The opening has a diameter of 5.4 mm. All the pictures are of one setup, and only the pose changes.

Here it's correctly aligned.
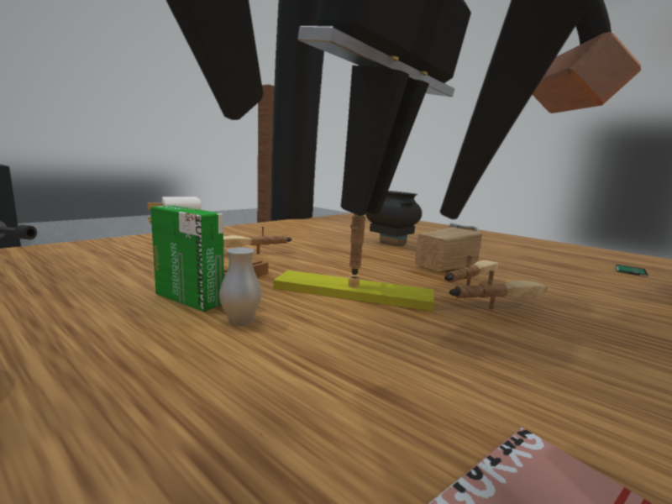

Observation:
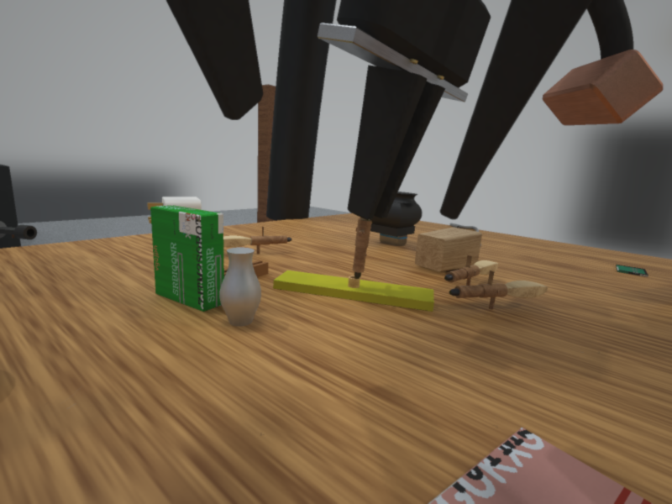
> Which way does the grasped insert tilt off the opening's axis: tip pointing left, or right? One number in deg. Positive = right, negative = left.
-3.1
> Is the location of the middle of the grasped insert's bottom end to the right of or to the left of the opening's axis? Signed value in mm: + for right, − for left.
+2

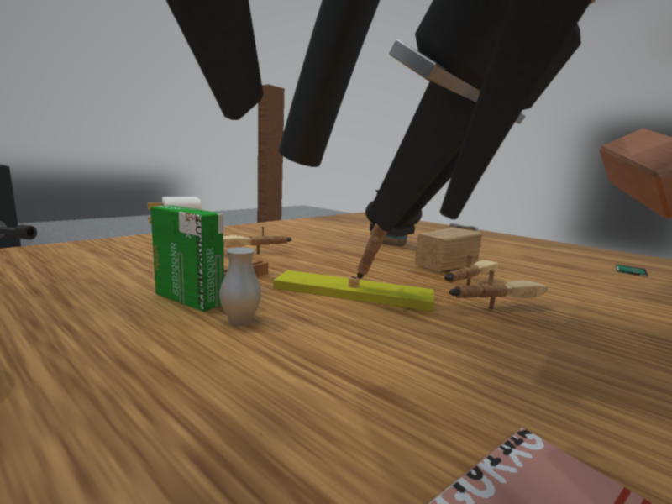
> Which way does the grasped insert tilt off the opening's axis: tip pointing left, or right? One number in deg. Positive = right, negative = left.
-17.3
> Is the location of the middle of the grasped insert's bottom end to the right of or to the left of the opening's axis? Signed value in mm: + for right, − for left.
+3
